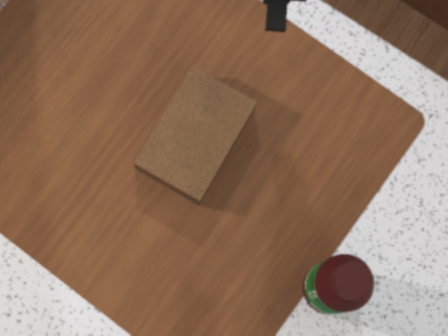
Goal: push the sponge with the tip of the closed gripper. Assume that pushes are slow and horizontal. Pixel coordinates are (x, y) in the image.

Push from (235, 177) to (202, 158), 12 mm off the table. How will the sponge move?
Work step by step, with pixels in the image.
In the image, it goes mostly left.
The center of mass is at (195, 135).
The push's line passes below the center of mass.
Pushing left, below the center of mass, turns it clockwise.
Answer: It slides, and turns clockwise by about 10° (seen from above).
